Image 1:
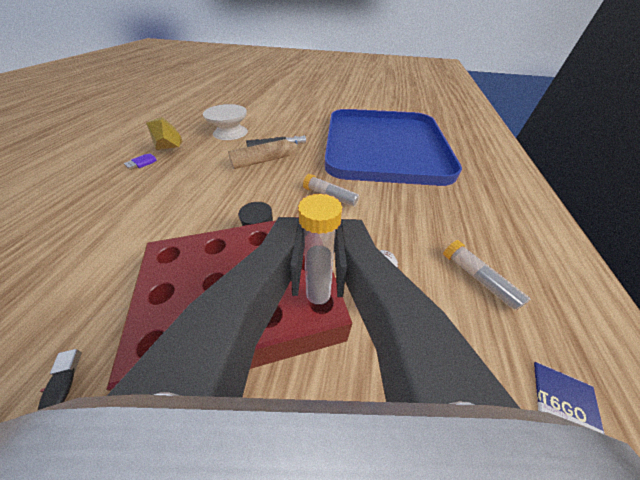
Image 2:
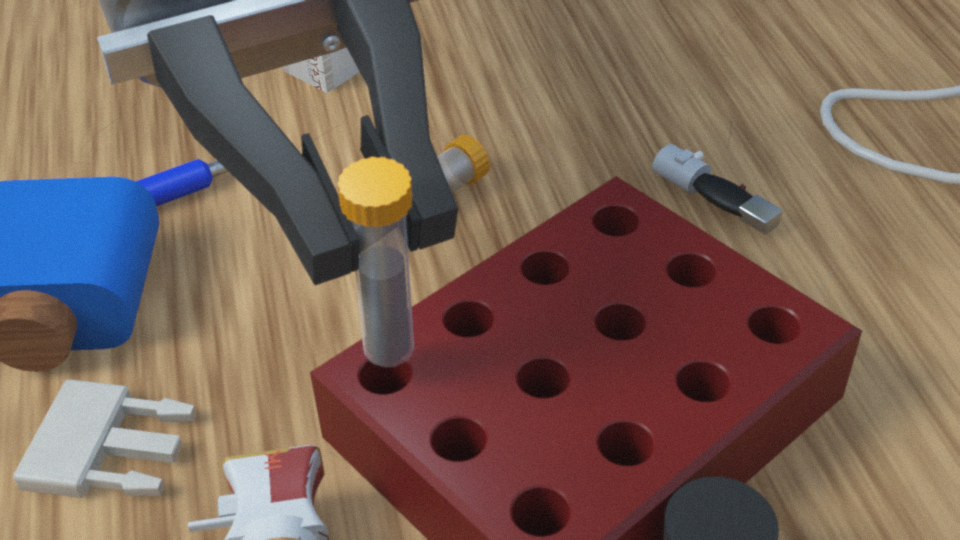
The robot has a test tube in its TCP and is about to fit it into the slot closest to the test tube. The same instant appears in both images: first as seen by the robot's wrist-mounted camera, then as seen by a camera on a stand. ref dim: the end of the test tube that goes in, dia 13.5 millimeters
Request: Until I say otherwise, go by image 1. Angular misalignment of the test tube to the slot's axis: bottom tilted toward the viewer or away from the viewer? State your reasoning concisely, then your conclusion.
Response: If it were straight, the test tube would be seen about 29° from end-on
It's seen about 33° from end-on
Its top leans 33 - 29 = 4° away from the viewer, so its bottom points toward the viewer
So: toward

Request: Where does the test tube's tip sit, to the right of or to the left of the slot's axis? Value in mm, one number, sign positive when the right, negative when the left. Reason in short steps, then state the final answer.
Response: Bottom at (318, 294), slot at (321, 302)
Gap along the axis ≈ 9.0 mm
Pushed straight in, it lands at (318, 301)
Its miss has a component of 3.2 px to the left
Scale that way ≈ 1.69 px/mm
Offset = 3.2 / 1.69 = 1.9 mm
So: -1.9

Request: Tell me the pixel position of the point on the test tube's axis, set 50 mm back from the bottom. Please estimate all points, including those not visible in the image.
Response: (319, 228)

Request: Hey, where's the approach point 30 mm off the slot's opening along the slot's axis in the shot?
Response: (322, 273)

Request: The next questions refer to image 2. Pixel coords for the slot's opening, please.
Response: (385, 373)

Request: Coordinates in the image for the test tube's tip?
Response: (389, 349)

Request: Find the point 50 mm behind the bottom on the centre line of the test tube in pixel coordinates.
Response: (377, 216)

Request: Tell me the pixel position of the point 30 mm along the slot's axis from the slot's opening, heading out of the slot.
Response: (375, 296)

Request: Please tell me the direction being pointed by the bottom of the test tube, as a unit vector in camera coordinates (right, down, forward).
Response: [0.00, 0.68, 0.73]

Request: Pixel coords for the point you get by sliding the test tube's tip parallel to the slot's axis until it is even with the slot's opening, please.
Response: (391, 371)
